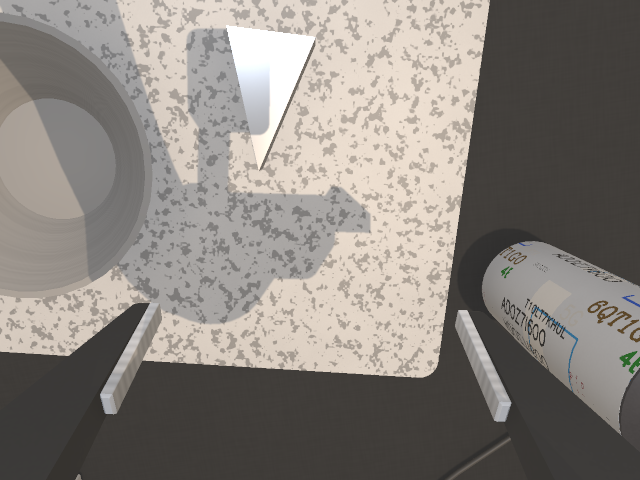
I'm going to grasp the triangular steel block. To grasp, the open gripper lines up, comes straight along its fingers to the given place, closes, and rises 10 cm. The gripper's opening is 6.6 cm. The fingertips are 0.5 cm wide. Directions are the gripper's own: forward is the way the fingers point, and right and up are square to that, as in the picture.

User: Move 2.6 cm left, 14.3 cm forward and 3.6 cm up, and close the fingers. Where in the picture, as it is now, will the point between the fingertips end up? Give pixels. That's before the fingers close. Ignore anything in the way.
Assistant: (260, 60)

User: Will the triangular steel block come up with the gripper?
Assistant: No.

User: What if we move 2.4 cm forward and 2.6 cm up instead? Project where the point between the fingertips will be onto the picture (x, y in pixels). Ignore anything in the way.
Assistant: (313, 166)
